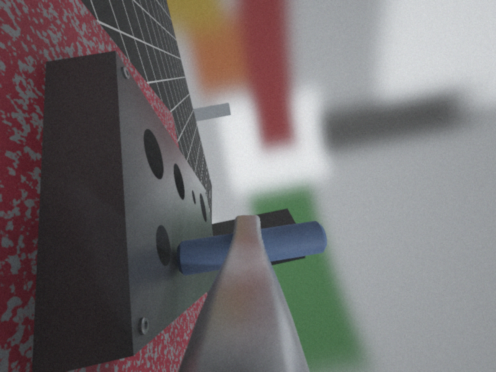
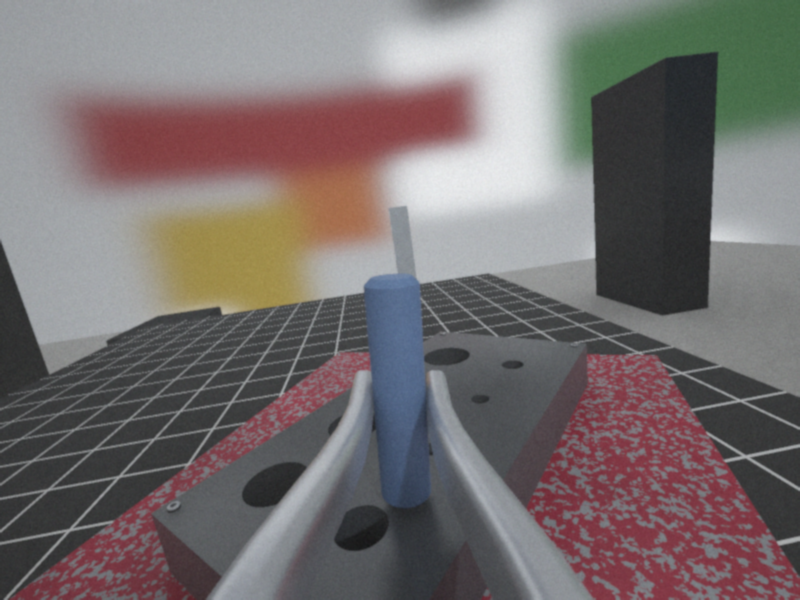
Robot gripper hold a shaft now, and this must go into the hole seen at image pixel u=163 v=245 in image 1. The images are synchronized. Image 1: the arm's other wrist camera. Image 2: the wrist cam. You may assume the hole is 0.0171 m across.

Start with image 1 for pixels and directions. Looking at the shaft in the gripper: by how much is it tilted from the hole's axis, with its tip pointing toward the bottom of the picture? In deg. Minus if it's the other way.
-3

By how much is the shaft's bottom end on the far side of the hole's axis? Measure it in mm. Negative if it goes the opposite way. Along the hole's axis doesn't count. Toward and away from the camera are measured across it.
15.2

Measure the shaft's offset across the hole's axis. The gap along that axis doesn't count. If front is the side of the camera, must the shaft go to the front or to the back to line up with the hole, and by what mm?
To the front, 15.2 mm.

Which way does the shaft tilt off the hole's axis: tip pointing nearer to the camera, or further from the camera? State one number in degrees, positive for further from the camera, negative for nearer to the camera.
-3

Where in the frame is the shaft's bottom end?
[179, 258]

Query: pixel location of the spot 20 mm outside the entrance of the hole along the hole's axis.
[210, 235]

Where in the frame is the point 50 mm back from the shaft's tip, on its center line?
[281, 242]

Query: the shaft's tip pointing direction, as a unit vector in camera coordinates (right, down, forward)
[-0.99, 0.13, -0.10]

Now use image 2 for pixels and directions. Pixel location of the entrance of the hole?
[360, 526]

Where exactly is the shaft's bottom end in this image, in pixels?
[406, 494]

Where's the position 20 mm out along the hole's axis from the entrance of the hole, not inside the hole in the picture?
[349, 468]

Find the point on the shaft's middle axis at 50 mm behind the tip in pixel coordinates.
[396, 346]

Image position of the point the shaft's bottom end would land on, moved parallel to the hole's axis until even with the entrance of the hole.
[407, 498]

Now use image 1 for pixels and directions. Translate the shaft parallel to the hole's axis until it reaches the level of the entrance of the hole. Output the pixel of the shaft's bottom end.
[176, 259]
